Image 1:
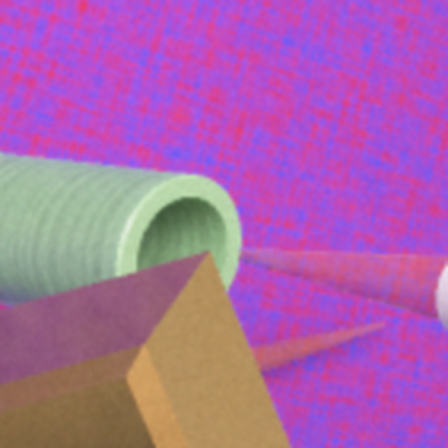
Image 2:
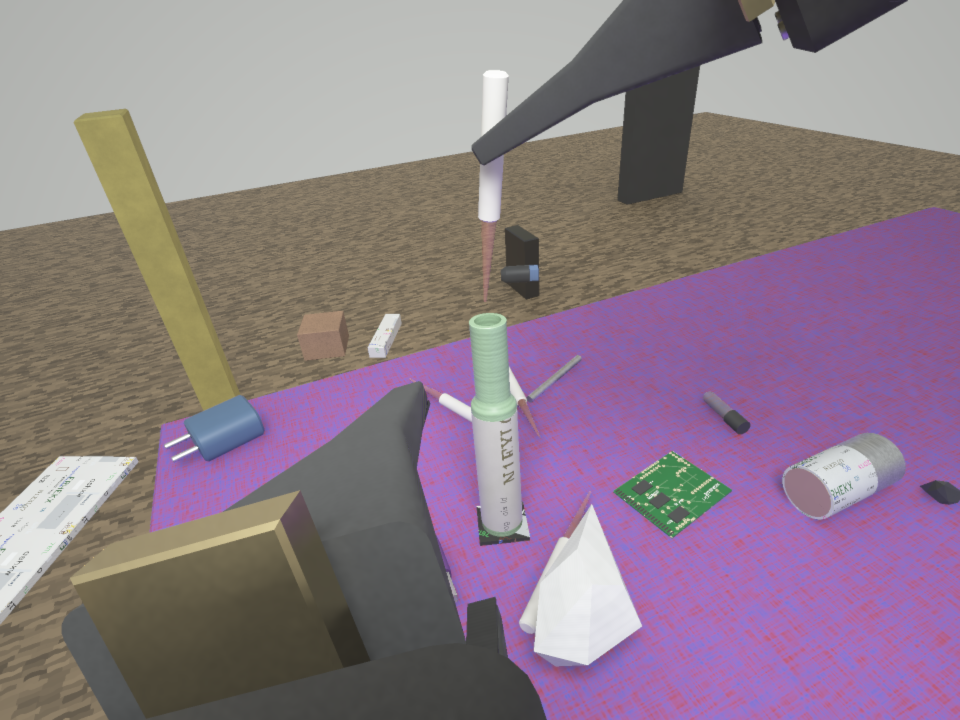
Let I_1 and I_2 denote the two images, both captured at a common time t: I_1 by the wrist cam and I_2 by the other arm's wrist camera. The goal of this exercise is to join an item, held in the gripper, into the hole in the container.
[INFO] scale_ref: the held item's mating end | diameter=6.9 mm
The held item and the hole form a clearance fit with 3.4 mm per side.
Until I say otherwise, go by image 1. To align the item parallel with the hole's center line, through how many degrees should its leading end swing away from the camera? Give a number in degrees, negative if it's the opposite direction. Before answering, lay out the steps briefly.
Leading end at (243, 254)
30 mm back along its center line: (396, 279)
If it were straight, that would be at (438, 282)
The difference has a component of 37.4 px toward the camera
At about 6.21 px/mm, that's 37.4 / 6.21 = 6.0 mm
Its back end leans asin(6.0 / 30) = 12° that way, so its leading end points away from the camera
=> -12
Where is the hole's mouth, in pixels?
(183, 253)
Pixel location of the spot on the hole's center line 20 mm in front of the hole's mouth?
(303, 271)
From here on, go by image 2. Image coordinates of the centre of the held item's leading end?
(485, 301)
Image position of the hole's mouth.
(487, 320)
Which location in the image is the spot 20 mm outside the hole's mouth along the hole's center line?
(484, 282)
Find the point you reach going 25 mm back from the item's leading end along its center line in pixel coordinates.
(487, 254)
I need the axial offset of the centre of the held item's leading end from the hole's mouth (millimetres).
10.4
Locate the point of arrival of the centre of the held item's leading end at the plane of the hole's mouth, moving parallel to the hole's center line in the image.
(486, 320)
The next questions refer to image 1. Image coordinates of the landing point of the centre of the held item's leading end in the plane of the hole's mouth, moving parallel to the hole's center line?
(182, 246)
